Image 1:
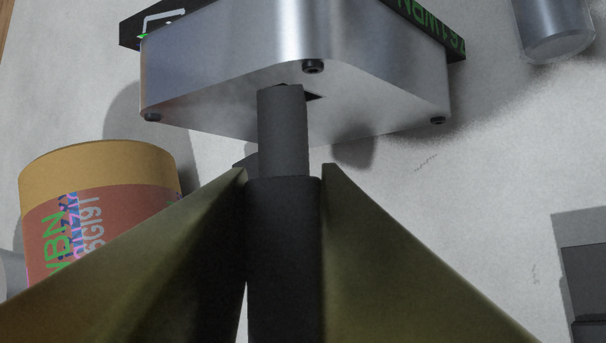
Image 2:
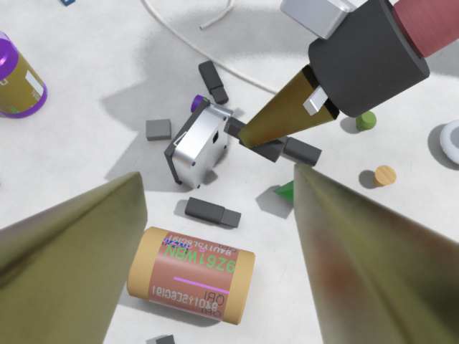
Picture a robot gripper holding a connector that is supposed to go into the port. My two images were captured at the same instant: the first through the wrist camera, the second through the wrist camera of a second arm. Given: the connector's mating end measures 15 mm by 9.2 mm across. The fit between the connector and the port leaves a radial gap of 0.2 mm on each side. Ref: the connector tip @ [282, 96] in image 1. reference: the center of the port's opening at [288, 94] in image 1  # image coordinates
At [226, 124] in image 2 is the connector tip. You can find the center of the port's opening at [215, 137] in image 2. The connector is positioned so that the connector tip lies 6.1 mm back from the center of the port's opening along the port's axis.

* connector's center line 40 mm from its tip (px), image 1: [289, 297]
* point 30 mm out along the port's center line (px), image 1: [293, 219]
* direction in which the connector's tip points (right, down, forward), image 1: [-0.04, -0.99, 0.16]
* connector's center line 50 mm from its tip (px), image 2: [275, 150]
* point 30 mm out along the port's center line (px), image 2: [243, 152]
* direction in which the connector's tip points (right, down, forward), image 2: [-0.86, -0.48, 0.18]
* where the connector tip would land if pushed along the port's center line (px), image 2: [221, 121]
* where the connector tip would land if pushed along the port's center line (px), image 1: [281, 67]

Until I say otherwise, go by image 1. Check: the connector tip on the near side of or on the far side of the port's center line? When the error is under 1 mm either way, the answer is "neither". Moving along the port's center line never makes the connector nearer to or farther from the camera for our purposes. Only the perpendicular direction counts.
near side

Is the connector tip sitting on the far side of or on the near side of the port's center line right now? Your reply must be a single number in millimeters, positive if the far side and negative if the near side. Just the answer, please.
-18.1

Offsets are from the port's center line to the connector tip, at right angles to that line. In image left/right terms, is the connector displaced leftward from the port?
Yes

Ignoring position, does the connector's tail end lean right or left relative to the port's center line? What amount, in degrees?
0 degrees

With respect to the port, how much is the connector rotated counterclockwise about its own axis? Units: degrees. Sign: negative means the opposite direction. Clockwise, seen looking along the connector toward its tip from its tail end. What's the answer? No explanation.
-35

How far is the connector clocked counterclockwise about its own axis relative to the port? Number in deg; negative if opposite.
-35
